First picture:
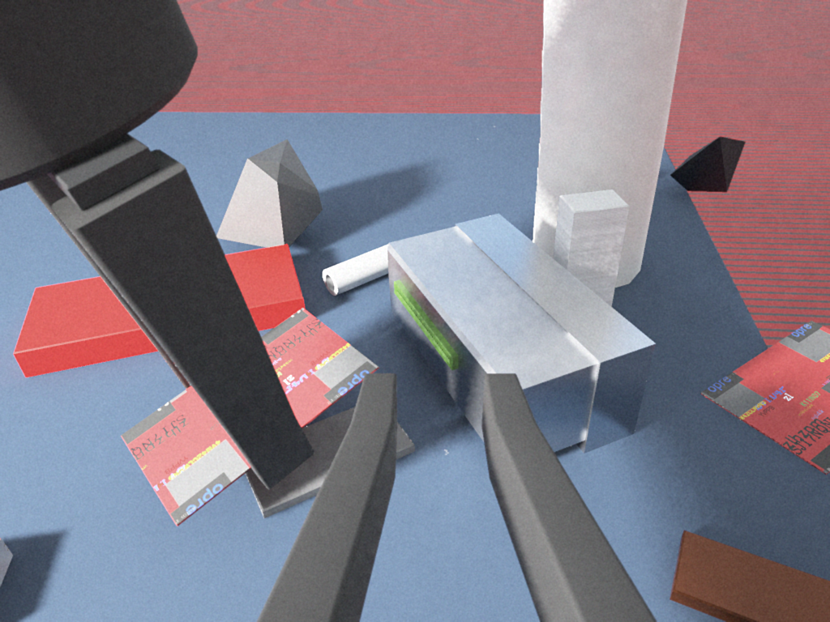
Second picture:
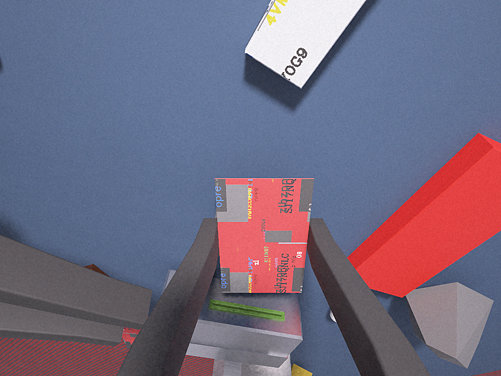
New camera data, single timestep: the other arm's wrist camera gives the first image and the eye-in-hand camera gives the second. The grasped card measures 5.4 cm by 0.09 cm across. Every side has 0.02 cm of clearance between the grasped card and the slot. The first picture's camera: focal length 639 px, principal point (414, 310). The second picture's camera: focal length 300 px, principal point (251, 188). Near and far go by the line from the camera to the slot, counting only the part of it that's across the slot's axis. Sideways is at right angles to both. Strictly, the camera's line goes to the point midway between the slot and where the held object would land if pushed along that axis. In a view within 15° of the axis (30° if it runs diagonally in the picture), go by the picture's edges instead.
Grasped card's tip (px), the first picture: (338, 335)
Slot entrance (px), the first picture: (420, 322)
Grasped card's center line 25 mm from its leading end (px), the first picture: (287, 373)
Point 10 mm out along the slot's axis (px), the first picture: (398, 329)
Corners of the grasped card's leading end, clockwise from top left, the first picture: (304, 308), (376, 364), (377, 366), (305, 310)
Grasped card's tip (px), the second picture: (261, 292)
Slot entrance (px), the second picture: (248, 309)
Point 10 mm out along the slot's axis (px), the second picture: (251, 303)
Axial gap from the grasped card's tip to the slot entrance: 35.7 mm
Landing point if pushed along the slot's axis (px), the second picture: (247, 316)
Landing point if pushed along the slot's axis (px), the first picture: (420, 312)
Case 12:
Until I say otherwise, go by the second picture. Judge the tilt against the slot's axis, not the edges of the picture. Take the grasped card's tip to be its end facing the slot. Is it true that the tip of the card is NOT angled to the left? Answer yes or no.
yes
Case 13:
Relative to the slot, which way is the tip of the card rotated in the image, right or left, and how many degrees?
Right, 20 degrees
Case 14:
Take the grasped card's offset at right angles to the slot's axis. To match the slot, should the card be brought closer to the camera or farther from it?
Farther
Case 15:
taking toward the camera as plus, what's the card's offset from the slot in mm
+4.9 mm
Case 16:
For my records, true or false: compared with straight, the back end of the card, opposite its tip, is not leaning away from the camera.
False
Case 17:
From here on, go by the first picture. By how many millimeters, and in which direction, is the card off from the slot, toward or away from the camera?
3.5 mm toward the camera
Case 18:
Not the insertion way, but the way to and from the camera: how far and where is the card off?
3.5 mm too close to the camera
